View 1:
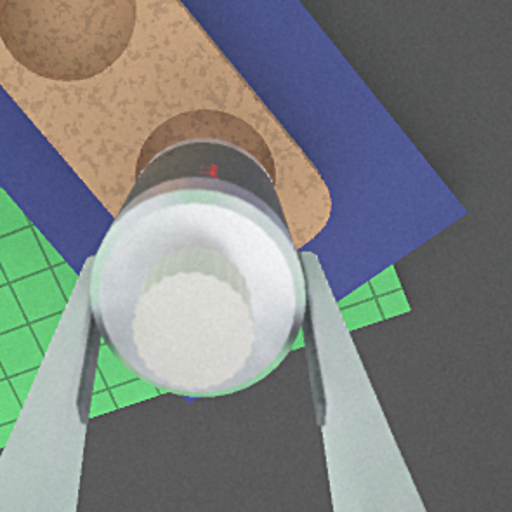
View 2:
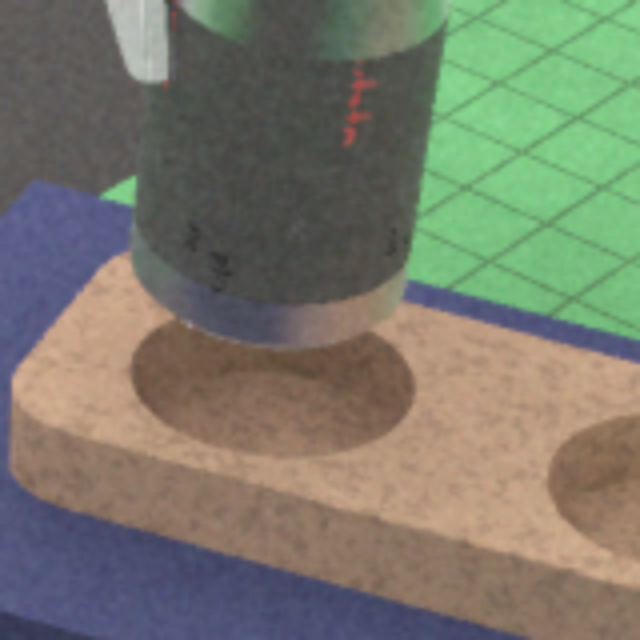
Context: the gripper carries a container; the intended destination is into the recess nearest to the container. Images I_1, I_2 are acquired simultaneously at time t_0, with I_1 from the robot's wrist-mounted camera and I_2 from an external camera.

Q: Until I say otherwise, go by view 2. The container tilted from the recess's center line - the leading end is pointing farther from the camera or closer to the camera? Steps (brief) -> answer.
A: Leading end at [266, 275]
30 mm back along its center line: [292, 87]
If it were straight, that would be at [281, 79]
The difference has a component of 6.4 px closer to the camera
At about 3.71 px/mm, that's 6.4 / 3.71 = 1.7 mm
Its back end leans asin(1.7 / 30) = 3° that way, so its leading end points farther from the camera
Answer: farther

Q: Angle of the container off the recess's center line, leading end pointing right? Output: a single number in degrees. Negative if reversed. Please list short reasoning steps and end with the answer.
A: Leading end at [266, 275]
30 mm back along its center line: [292, 87]
If it were straight, that would be at [281, 79]
The difference has a component of 11.2 px right
At about 7.6 px/mm, that's 11.2 / 7.6 = 1.5 mm
Its back end leans asin(1.5 / 30) = 3° that way, so its leading end points left
Answer: -3

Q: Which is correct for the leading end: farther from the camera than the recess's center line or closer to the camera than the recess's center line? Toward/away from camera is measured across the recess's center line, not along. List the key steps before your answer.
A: View 2: leading end at [266, 275], recess at [273, 378]
View 1: leading end at [204, 208], recess at [204, 178]
Let g be the gap along the axis, d the offset away from view 2's camera, and s the offset to the right in view 2
s ≈ -2.1 mm
In view 2 it looks 13.7 mm out along the axis: 0.85 g + 0.53 d = 13.7
In view 1 it looks 7.8 mm out along the axis: 0.3 g + 0.83 d - 0.47 s = 7.8
Solving: g = 14.2 mm, d = 3.1 mm
Answer: farther

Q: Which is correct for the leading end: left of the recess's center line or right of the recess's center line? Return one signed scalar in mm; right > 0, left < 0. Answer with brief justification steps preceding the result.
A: Leading end at [266, 275], recess at [273, 378]
Gap along the axis ≈ 14.2 mm
Pushed straight in, it lands at [259, 365]
Its miss has a component of 15.0 px left
Scale that way ≈ 7.28 px/mm
Offset = 15.0 / 7.28 = 2.1 mm
Answer: -2.1
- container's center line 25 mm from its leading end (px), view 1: [201, 239]
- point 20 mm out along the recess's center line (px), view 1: [203, 202]
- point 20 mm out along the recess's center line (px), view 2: [283, 252]
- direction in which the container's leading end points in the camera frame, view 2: [-0.15, 0.73, 0.67]
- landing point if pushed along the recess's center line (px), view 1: [205, 191]
